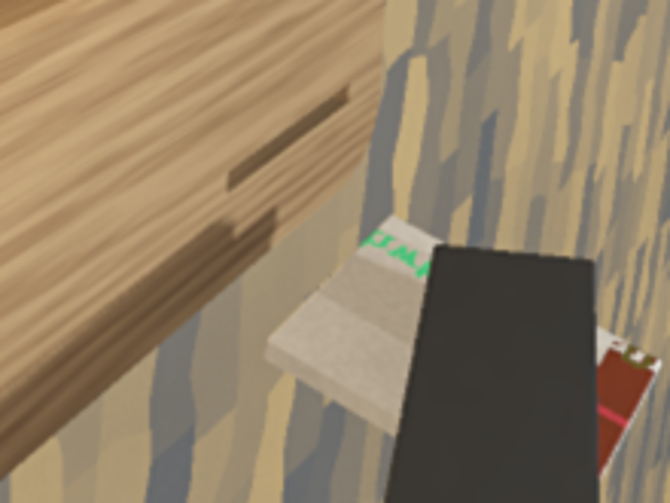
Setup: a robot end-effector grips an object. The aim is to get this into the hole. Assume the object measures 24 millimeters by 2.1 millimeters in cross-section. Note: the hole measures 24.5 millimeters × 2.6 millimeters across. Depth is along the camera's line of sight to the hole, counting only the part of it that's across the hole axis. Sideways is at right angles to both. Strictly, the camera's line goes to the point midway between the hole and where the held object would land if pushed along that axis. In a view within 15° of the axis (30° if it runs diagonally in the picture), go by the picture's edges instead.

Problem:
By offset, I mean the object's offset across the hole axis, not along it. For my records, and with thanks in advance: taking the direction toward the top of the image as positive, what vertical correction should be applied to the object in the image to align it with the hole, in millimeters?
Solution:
+12.7 mm
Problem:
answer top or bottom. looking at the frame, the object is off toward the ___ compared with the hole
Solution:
bottom
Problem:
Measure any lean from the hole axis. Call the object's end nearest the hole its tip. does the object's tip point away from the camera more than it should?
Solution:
no
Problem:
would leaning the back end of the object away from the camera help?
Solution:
no
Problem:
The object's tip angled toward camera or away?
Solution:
toward
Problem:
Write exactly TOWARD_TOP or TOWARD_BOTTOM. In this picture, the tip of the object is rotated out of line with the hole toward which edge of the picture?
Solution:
TOWARD_TOP
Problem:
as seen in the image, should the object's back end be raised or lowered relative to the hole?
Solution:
it should be raised.
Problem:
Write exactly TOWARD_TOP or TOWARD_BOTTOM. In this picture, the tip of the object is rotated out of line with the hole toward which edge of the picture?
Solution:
TOWARD_TOP
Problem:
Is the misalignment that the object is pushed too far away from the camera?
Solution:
No
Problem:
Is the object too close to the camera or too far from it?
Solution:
Too close
